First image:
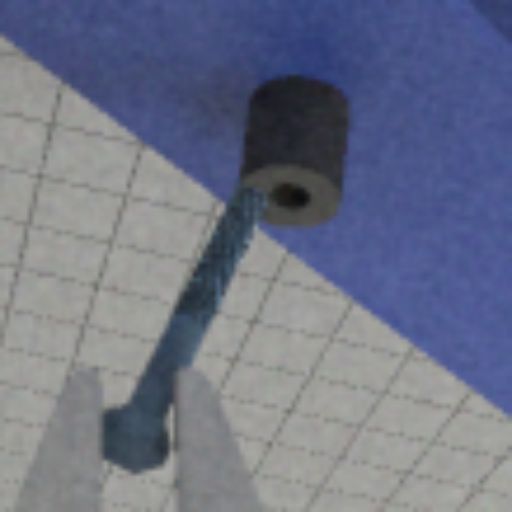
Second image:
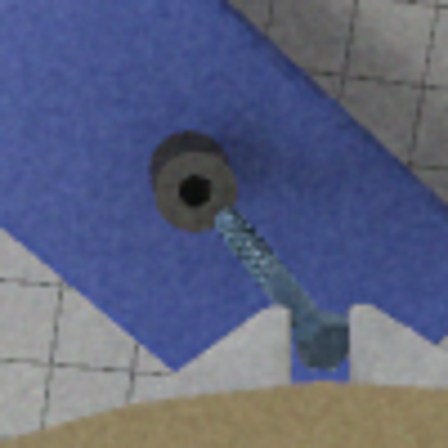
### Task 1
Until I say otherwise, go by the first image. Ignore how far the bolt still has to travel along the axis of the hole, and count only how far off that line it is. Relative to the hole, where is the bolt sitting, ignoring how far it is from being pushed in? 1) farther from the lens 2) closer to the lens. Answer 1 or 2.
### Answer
2
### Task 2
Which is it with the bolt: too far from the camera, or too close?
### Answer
Too close to the camera, 2.5 mm.
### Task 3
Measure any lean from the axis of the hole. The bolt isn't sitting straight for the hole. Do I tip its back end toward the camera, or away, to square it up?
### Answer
Away
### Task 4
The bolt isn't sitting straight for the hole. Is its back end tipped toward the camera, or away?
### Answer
Toward
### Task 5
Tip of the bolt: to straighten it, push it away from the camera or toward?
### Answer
Toward
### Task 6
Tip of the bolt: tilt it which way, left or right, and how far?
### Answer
13.0° to the left
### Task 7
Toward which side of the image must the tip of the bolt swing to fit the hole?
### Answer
Left
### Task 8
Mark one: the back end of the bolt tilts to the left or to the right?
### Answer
left
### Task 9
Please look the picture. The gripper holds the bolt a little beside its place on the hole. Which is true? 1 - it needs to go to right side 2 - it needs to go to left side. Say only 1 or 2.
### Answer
1
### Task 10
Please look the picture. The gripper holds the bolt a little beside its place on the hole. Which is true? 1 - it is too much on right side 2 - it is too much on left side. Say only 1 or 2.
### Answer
2
